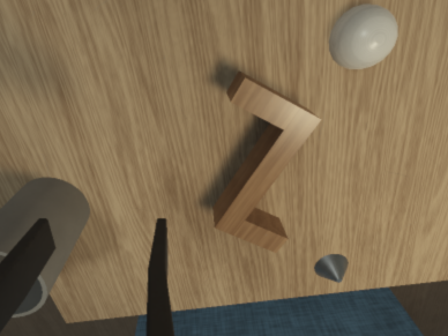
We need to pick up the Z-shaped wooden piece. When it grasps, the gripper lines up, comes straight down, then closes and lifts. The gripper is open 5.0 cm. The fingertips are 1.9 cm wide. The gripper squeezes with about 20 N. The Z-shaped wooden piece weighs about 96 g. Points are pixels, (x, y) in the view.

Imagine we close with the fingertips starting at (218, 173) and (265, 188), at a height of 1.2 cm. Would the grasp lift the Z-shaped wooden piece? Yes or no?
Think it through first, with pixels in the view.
Way in: clear.
The fingers overlap it by 1.9 cm from their tips.
Width at the pads: 2.4 cm
Once gripped, the pads press on it head-on.
Weight: about 96 g
Center of mass: (259, 169), 1.9 cm horizontally from the middle of where it's gripped
The pads can hold that.
Answer: Yes
